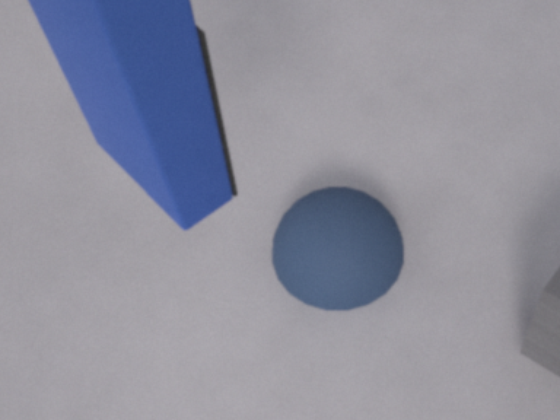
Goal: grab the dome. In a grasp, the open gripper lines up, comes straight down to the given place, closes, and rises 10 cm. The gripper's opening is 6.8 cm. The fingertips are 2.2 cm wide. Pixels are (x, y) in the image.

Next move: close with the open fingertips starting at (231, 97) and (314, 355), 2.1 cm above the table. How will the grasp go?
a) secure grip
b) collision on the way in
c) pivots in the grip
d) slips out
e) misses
e
